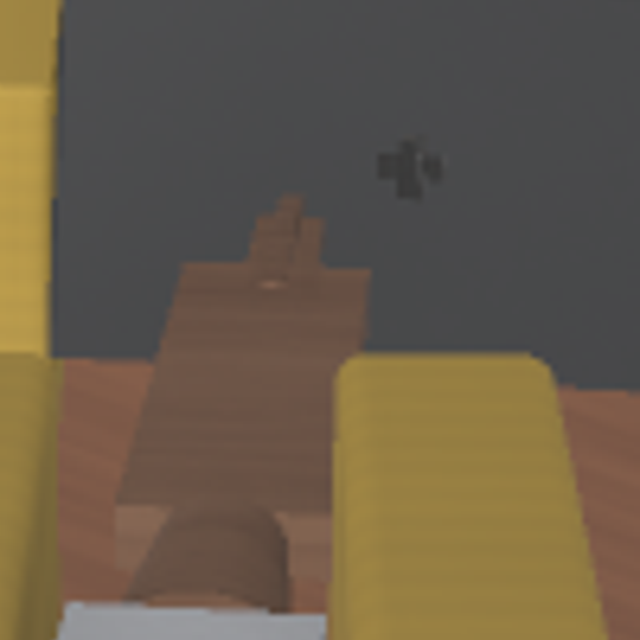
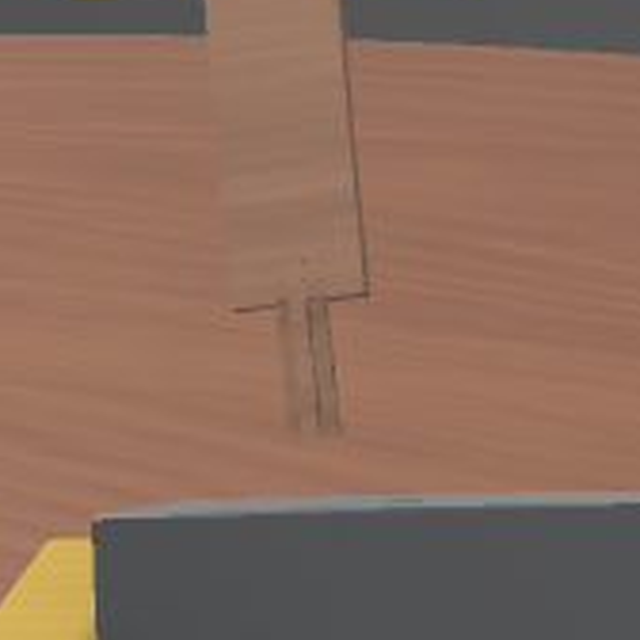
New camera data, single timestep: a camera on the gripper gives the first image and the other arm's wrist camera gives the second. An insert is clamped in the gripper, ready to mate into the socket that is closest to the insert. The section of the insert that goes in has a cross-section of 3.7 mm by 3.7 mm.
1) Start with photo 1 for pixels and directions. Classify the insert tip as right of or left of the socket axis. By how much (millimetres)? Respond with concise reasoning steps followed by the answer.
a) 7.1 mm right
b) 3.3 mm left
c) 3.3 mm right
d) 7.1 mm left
Tip at (291, 225), socket at (412, 167)
Gap along the axis ≈ 4.7 mm
Pushed straight in, it lands at (290, 195)
Its miss has a component of 124.1 px left
Scale that way ≈ 17.37 px/mm
Offset = 124.1 / 17.37 = 7.1 mm
So: d
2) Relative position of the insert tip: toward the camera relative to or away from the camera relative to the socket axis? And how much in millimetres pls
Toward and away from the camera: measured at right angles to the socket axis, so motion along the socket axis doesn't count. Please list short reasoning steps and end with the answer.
Photo 1: tip at (291, 225), socket at (412, 167)
Photo 2: tip at (315, 438), socket at (414, 499)
Let g be the gap along the axis, d the offset away from photo 1's camera, and s the offset to the right in photo 1
s ≈ -7.1 mm
In photo 1 it looks 2.3 mm out along the axis: 0.35 g + 0.94 d + 0.05 s = 2.3
In photo 2 it looks 4.7 mm out along the axis: 1.0 g - 0.04 d = 4.7
Solving: g = 4.7 mm, d = 1.1 mm
So: 1.1 mm away
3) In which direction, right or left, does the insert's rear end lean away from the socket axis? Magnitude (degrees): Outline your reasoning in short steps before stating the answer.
Tip at (291, 225)
30 mm back along its center line: (241, 456)
If it were straight, that would be at (297, 454)
The difference has a component of 56.1 px left
At about 21.08 px/mm, that's 56.1 / 21.08 = 2.7 mm
Its rear end leans asin(2.7 / 30) = 5° that way, so its tip points right
So: 5 degrees left
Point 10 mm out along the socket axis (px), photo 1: (421, 230)
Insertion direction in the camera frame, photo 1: [0.03, -0.46, 0.89]
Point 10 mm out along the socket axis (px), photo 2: (411, 364)
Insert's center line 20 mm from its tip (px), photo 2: (288, 168)
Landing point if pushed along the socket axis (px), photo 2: (317, 502)
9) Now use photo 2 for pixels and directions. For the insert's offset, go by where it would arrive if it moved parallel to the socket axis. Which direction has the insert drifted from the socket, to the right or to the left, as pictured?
It has drifted to the left.
